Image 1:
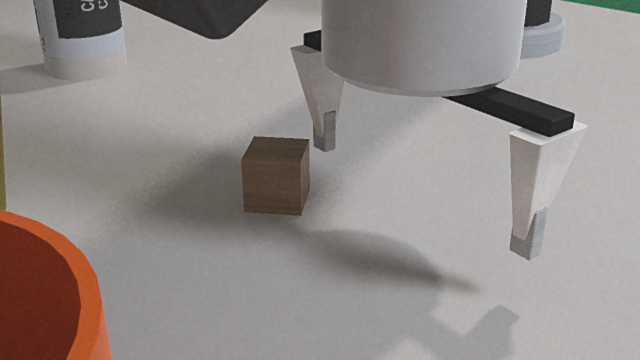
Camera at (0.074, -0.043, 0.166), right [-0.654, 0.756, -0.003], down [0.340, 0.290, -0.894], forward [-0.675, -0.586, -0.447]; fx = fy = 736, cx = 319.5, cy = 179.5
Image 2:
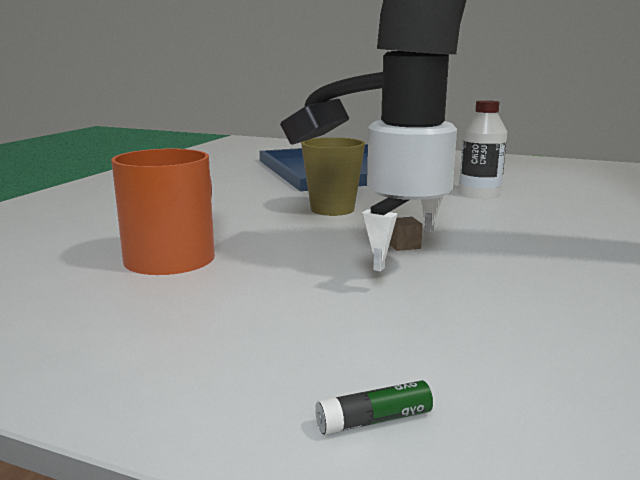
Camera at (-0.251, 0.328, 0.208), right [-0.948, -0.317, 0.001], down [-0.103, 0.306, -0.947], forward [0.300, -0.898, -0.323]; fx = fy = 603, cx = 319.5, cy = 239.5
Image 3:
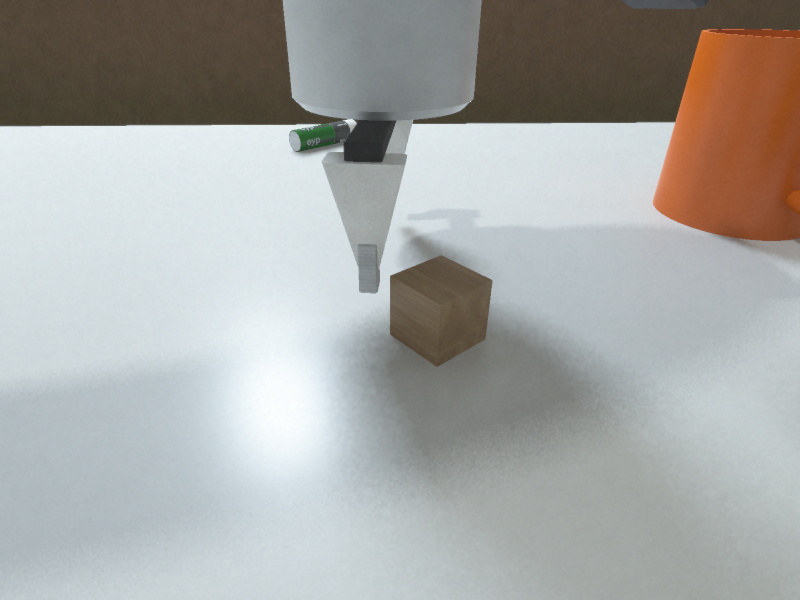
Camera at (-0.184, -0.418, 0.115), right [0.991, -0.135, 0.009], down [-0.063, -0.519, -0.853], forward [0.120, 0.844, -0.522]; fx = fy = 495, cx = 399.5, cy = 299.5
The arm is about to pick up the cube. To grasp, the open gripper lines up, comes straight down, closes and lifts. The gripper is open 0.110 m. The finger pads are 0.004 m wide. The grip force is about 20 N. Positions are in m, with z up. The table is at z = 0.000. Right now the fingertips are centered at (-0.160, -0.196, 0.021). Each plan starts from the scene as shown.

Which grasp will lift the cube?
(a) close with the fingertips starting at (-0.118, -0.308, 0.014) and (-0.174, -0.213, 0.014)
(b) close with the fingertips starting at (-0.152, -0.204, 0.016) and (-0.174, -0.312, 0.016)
(a)
